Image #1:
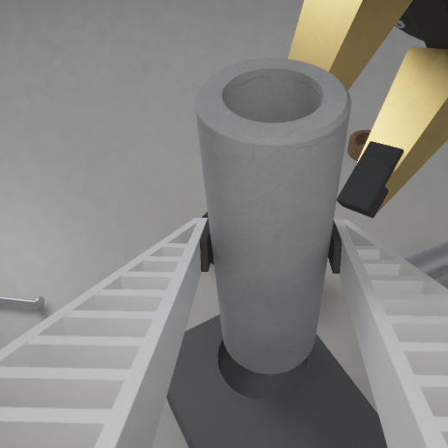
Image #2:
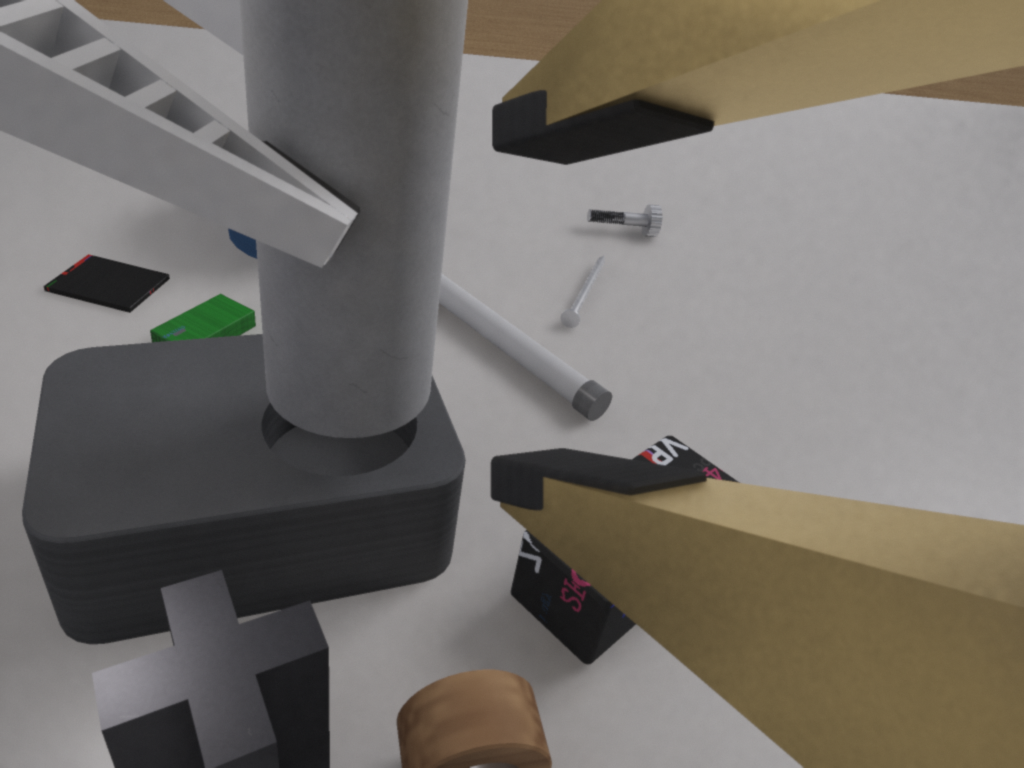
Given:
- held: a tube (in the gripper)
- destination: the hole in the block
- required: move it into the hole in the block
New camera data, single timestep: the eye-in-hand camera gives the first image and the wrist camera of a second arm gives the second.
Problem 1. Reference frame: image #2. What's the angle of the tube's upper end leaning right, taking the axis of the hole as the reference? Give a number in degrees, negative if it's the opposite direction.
0.0
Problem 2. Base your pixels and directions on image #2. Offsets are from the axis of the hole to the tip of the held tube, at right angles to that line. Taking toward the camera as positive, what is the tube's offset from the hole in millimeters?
3 mm
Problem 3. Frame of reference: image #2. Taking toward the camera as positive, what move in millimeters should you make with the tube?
-3 mm
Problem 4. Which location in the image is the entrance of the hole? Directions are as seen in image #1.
(262, 355)
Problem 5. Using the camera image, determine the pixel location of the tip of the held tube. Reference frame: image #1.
(268, 329)
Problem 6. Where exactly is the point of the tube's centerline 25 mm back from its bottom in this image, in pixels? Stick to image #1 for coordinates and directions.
(269, 292)
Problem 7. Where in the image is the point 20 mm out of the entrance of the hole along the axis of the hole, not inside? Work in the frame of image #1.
(262, 329)
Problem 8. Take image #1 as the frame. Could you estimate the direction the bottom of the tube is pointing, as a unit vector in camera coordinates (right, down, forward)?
[0.01, 0.70, 0.71]
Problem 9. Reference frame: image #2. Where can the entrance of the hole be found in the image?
(341, 421)
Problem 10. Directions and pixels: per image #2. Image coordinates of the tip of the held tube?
(350, 383)
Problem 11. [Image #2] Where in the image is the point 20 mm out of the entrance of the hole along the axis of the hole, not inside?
(341, 354)
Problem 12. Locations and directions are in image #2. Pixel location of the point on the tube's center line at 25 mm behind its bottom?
(351, 288)
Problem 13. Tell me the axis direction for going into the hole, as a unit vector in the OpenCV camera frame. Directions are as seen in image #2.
[-0.14, 0.78, 0.61]
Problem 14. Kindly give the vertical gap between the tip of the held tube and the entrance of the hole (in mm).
15 mm
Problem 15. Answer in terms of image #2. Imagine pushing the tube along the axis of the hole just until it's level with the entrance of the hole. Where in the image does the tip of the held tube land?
(349, 431)
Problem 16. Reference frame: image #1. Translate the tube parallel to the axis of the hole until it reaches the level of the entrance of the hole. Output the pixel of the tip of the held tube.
(268, 348)
